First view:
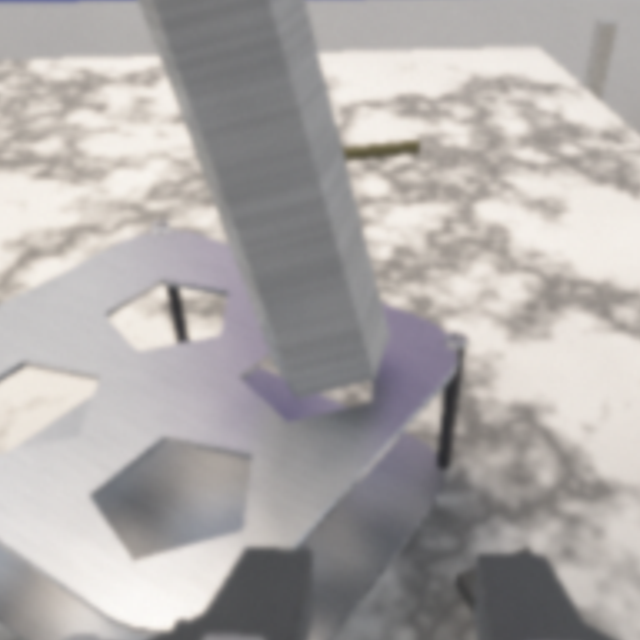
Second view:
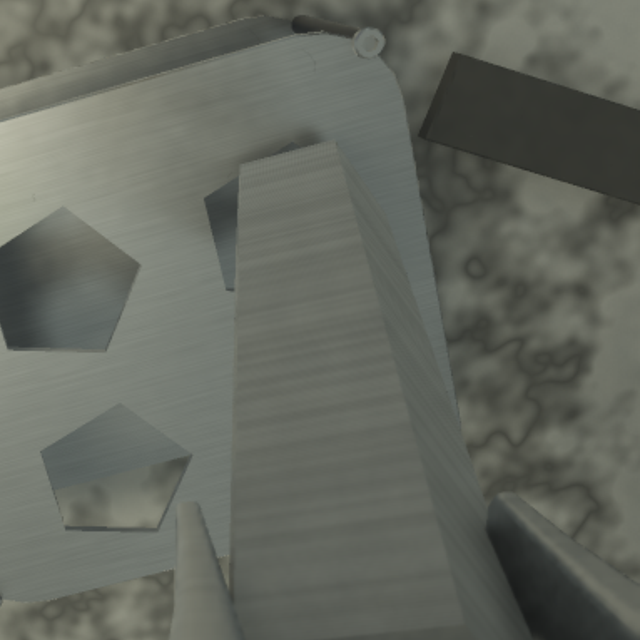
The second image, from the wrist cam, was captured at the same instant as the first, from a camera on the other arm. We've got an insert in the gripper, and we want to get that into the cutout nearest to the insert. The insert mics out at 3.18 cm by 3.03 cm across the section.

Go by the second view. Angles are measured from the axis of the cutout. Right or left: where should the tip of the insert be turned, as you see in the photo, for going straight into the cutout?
left
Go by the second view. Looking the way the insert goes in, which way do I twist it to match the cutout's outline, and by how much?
Counterclockwise, 14°
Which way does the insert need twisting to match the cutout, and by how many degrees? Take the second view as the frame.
Counterclockwise, 14°
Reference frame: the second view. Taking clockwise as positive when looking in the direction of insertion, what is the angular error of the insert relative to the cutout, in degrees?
14°
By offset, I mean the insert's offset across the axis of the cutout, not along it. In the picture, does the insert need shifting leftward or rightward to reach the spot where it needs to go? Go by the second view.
It needs shifting leftward.
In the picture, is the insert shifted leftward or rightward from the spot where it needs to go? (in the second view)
It's shifted rightward.
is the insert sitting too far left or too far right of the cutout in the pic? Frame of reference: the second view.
too far right
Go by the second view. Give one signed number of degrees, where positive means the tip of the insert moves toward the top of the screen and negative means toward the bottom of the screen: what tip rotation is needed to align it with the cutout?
-7
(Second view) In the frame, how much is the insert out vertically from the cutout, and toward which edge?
4.9 mm, toward the top edge
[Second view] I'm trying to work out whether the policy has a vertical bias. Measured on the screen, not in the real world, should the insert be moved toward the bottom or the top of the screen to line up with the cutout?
Bottom
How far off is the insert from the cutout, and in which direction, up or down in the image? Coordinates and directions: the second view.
4.9 mm up
